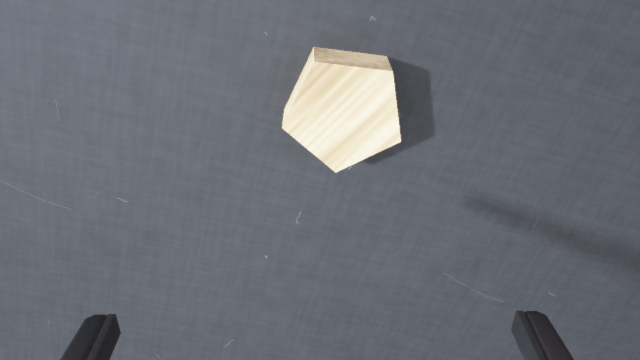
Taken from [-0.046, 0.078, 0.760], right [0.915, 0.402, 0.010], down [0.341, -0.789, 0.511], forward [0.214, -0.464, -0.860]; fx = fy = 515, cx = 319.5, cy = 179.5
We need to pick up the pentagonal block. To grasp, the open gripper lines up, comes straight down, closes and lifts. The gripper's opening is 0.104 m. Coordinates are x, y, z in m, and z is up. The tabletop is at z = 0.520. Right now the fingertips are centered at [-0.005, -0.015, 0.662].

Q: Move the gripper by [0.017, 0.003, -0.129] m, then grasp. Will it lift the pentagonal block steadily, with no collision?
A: Yes
